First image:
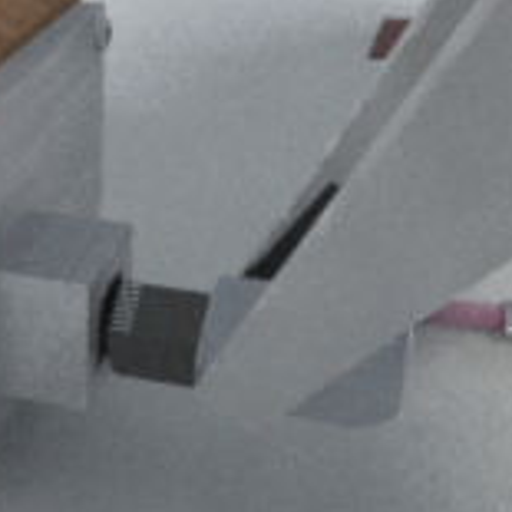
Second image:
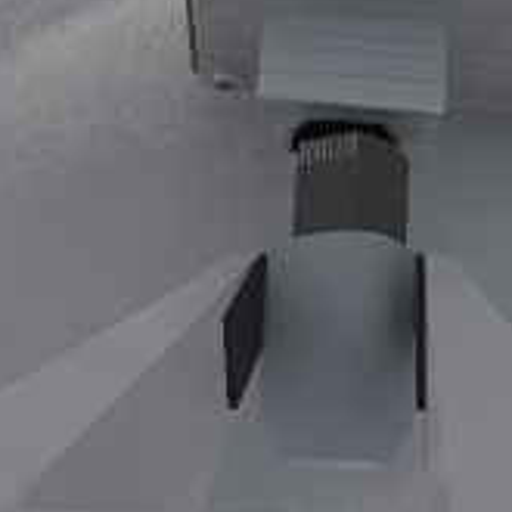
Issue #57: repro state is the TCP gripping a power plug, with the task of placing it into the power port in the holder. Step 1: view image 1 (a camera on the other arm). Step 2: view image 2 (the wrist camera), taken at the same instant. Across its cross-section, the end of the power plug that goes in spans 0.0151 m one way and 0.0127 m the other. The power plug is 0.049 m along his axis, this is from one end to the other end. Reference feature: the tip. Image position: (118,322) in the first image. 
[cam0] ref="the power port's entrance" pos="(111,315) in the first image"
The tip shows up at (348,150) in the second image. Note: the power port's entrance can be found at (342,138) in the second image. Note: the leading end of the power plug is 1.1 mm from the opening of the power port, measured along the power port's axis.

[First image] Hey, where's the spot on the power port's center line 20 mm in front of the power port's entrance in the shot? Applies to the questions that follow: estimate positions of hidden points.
(222,333)
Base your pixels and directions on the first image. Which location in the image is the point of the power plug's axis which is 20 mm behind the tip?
(229,340)
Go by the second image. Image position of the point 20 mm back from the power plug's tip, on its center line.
(341,273)
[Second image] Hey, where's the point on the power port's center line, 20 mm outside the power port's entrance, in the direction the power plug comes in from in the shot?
(335,262)
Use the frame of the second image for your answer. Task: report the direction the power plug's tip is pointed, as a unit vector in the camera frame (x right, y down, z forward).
[0.03, -0.96, 0.29]
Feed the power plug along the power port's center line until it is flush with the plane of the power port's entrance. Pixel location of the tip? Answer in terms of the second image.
(349,144)
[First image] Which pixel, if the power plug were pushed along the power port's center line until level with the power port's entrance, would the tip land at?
(112,321)
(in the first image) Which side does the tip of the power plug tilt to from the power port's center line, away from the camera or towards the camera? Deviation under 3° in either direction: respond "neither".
neither
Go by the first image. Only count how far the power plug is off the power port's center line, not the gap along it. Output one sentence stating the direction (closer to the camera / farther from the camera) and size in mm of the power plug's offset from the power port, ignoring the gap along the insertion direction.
The power plug is 1.9 mm farther from the camera.
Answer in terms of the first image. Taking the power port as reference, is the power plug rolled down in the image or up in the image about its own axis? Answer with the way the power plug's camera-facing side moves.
Down
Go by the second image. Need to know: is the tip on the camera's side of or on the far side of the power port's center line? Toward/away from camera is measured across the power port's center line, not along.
Far side
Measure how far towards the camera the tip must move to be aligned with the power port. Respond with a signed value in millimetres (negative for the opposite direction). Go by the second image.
+1.9
